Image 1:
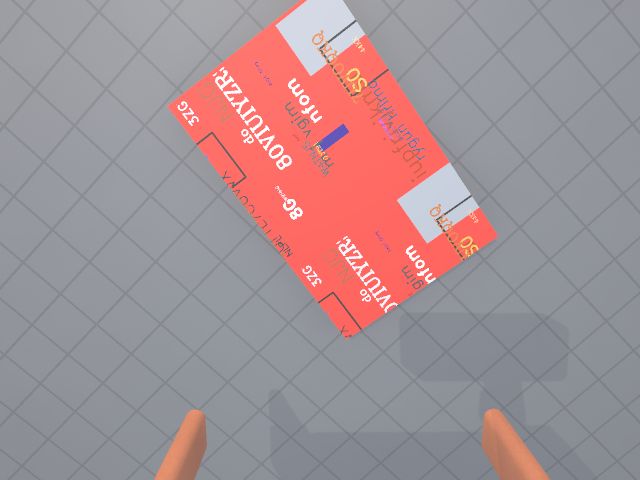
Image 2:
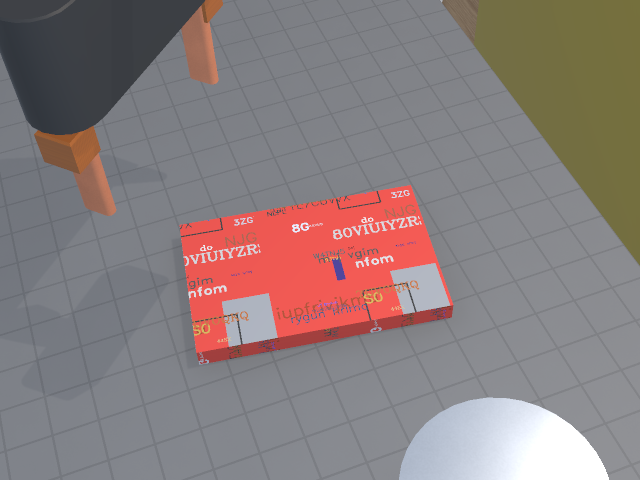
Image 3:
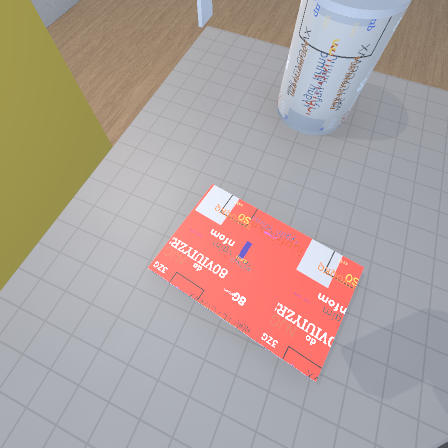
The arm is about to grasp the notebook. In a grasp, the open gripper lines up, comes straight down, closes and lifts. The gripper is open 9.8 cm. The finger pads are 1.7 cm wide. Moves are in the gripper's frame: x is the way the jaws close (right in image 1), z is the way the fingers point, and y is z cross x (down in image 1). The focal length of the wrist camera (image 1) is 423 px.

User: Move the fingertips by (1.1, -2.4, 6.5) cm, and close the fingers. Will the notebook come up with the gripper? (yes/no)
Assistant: no

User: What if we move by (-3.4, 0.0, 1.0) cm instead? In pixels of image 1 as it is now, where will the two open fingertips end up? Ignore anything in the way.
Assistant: (126, 411) and (382, 410)

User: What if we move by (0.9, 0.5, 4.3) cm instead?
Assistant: (251, 379) and (464, 378)

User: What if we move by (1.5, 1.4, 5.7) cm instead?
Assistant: (267, 381) and (464, 380)
